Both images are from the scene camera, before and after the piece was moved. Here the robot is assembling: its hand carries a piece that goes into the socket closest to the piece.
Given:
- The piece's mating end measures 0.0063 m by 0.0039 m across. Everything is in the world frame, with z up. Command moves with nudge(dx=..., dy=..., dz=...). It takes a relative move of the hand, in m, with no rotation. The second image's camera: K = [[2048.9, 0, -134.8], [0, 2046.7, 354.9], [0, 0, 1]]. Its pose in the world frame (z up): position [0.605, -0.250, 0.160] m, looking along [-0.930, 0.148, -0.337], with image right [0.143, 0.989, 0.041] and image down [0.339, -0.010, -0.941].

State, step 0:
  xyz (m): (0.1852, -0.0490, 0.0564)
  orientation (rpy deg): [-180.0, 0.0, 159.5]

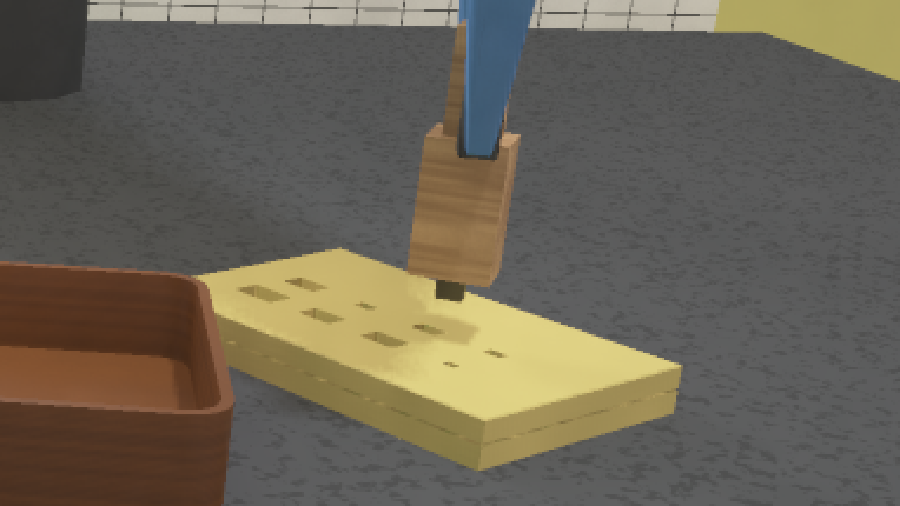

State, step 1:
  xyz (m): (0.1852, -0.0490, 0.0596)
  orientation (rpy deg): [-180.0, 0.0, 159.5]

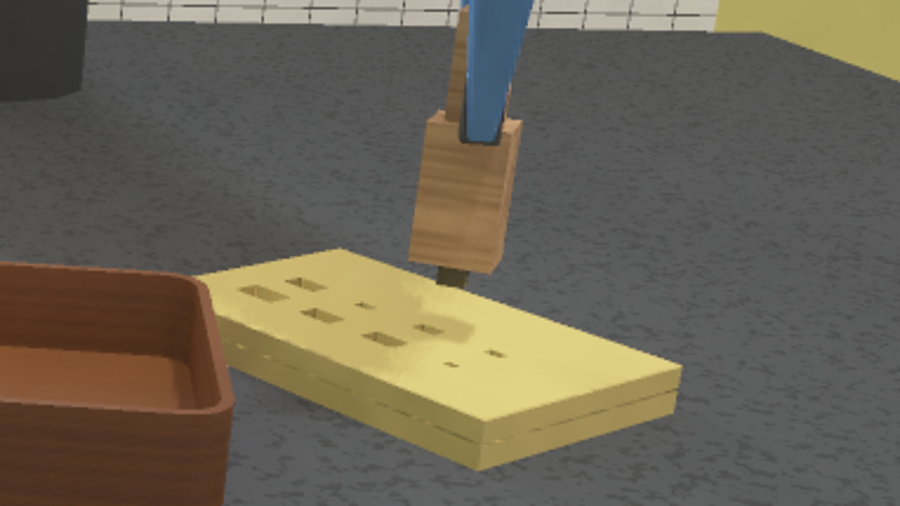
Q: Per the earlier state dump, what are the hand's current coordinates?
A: (0.1852, -0.0490, 0.0596)
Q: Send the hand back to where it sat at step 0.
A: nudge(dx=0.0000, dy=0.0000, dz=-0.0032)
